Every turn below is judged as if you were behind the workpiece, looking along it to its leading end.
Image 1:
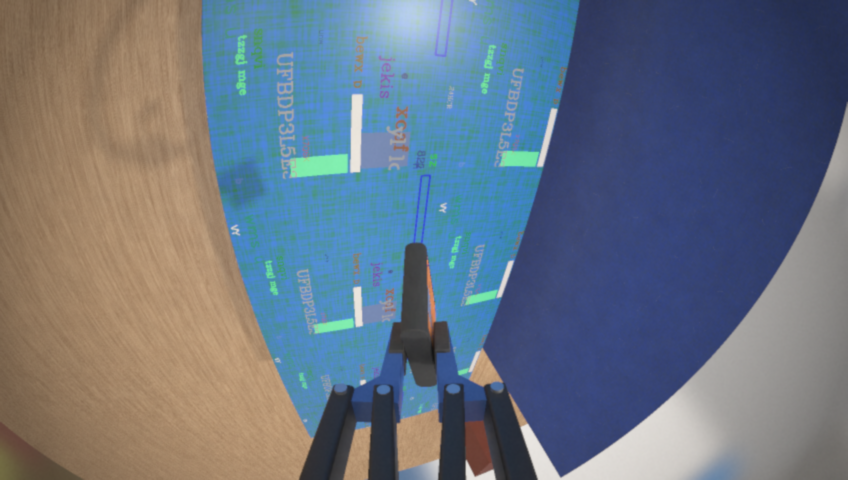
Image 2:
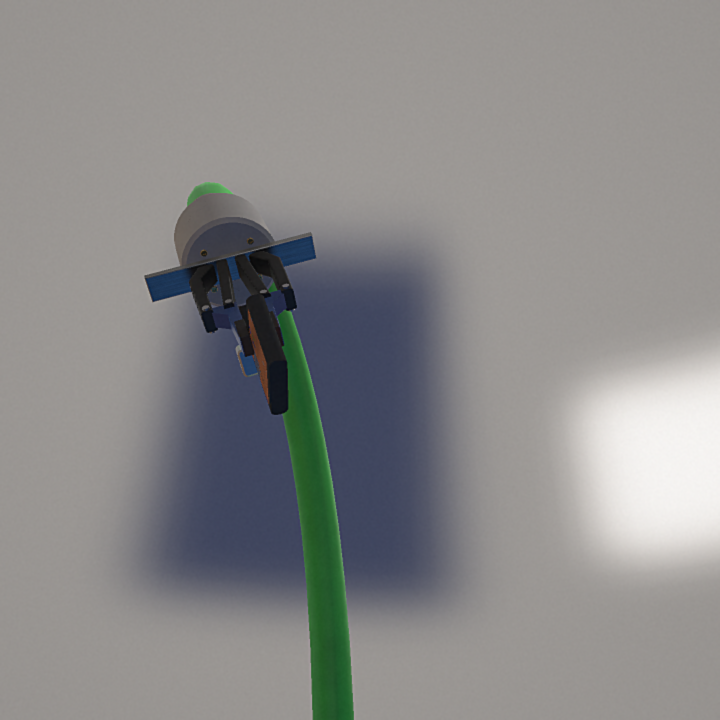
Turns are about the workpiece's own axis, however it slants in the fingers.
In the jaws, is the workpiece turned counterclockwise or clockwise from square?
counterclockwise
